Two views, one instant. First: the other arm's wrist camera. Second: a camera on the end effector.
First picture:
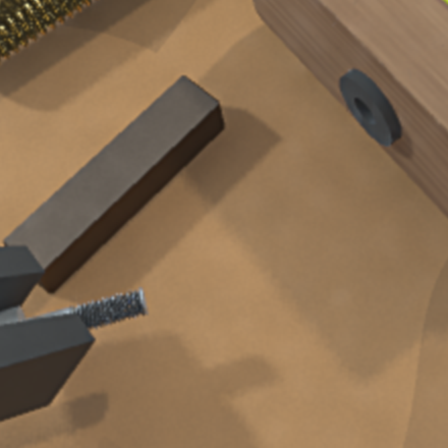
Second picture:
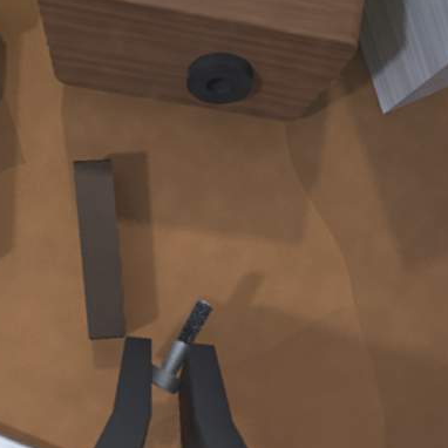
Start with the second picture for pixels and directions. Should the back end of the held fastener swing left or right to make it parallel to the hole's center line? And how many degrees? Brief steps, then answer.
Tip at [205, 303]
20 mm back along its center line: [173, 360]
If it were straight, that would be at [198, 367]
The difference has a component of 24.9 px left
At about 3.22 px/mm, that's 24.9 / 3.22 = 7.7 mm
Its back end leans asin(7.7 / 20) = 23° that way, so its tip points right
=> 23 degrees right
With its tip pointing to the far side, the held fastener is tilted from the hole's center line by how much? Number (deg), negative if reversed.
5
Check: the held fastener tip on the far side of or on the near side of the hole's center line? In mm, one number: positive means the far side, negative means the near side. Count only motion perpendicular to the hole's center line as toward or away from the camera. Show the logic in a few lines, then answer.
The second picture: tip at [205, 303], hole at [218, 86]
The first picture: tip at [145, 301], hole at [364, 111]
Let g be the gap along the axis, d the offset away from the second picture's camera, and s the offset to the right in the second picture
s ≈ 3.6 mm
In the second picture it looks 55.1 mm out along the axis: 0.87 g + 0.49 d - 0.01 s = 55.1
In the first picture it looks 5.3 mm across the axis (down is positive): 0.6 d + 0.8 s = 5.3
Solving: g = 61.1 mm, d = 4.0 mm
=> 4.0
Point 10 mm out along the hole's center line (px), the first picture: [329, 137]
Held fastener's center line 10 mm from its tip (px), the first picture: [95, 314]
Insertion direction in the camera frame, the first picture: [0.76, -0.53, 0.38]
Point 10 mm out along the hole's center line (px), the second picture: [214, 122]
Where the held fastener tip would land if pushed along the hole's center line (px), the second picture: [230, 94]
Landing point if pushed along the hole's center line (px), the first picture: [377, 131]
